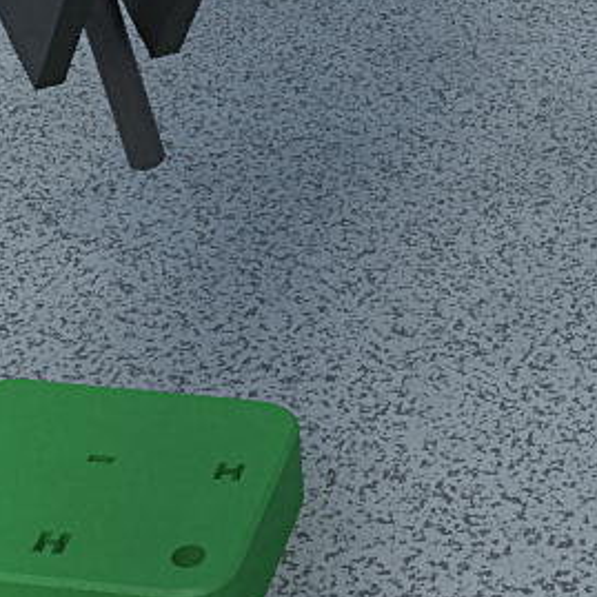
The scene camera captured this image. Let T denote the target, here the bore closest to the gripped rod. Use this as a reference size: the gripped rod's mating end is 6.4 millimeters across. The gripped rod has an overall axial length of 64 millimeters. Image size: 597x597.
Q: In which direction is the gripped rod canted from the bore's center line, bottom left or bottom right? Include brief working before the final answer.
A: Bottom at (147, 161)
20 mm back along its center line: (116, 61)
If it were straight, that would be at (137, 54)
The difference has a component of 21.4 px left
At about 6.25 px/mm, that's 21.4 / 6.25 = 3.4 mm
Its top leans asin(3.4 / 20) = 10° that way, so its bottom points right
Answer: right
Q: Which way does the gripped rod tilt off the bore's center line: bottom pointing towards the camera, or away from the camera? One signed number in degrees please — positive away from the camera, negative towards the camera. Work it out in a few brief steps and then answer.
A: Bottom at (147, 161)
20 mm back along its center line: (116, 61)
If it were straight, that would be at (137, 54)
The difference has a component of 3.4 px towards the camera
At about 2.46 px/mm, that's 3.4 / 2.46 = 1.4 mm
Its top leans asin(1.4 / 20) = 4° that way, so its bottom points away from the camera
Answer: 4
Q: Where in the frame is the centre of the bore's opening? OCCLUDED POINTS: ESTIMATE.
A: (188, 556)
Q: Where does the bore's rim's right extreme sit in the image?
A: (206, 553)
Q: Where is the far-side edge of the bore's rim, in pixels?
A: (187, 545)
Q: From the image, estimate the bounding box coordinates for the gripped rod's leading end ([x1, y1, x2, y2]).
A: [129, 150, 166, 172]
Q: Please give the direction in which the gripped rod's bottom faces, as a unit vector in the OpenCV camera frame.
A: [0.12, 0.82, 0.55]
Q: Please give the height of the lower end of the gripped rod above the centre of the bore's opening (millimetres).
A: 86.8
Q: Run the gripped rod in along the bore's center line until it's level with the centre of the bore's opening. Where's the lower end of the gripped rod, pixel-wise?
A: (188, 555)
